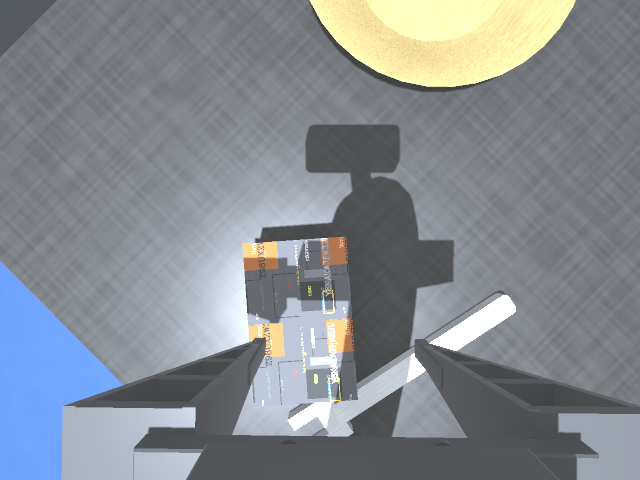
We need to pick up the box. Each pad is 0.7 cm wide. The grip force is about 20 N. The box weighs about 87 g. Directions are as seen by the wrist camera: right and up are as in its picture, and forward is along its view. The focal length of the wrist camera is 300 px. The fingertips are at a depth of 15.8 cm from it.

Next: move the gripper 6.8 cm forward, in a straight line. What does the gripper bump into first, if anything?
The box

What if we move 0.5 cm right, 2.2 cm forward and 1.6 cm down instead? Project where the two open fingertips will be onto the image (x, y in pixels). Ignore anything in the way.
[280, 360] and [411, 361]

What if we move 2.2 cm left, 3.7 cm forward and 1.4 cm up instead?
[242, 304] and [362, 305]

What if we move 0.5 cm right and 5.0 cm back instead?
[255, 394] and [472, 397]

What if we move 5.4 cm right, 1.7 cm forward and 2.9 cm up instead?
[363, 285] and [497, 287]
